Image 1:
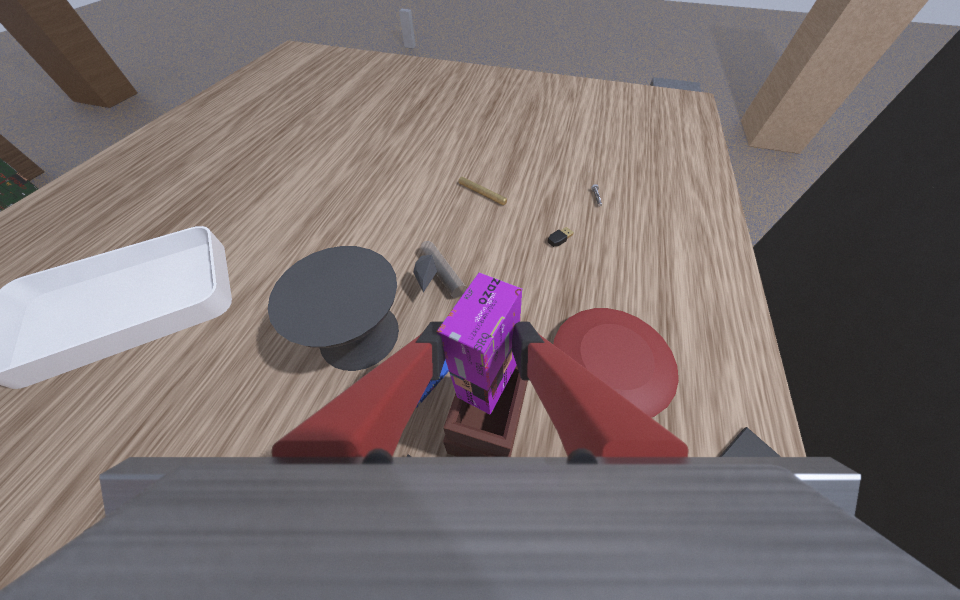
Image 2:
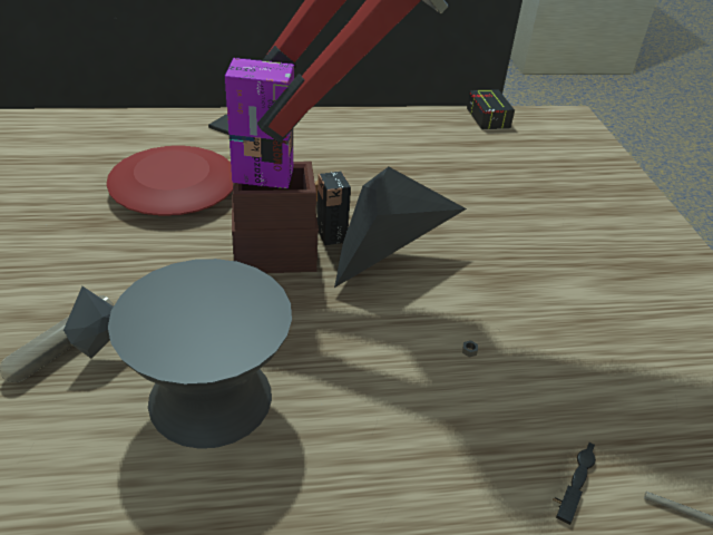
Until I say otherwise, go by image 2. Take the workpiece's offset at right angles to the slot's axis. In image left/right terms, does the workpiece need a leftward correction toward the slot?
No

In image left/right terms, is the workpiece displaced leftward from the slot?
Yes

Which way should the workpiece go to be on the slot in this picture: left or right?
right

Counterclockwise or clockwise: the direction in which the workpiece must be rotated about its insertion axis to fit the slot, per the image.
counterclockwise

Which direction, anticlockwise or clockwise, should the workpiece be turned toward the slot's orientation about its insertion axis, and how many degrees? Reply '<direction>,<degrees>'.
anticlockwise,12

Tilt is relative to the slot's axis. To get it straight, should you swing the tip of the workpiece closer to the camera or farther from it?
closer

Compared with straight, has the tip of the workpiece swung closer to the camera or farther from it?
farther

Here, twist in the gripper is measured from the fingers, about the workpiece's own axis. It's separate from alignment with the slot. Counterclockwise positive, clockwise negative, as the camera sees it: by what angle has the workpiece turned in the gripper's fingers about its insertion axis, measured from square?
-29°

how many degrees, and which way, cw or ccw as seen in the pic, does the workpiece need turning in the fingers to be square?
29° ccw

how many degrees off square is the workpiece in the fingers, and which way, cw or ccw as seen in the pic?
29° cw

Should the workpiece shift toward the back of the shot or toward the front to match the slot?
Toward the back
